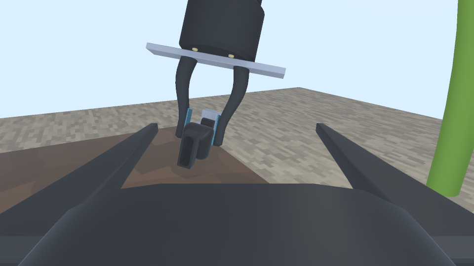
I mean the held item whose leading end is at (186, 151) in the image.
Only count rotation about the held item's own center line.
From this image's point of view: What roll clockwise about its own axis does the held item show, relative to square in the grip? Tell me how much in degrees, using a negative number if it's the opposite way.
4
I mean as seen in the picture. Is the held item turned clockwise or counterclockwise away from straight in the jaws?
clockwise
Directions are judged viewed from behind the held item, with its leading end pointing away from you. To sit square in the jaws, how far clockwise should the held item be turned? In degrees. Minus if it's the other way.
4
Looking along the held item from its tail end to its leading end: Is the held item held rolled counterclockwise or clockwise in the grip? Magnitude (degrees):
counterclockwise, 4°
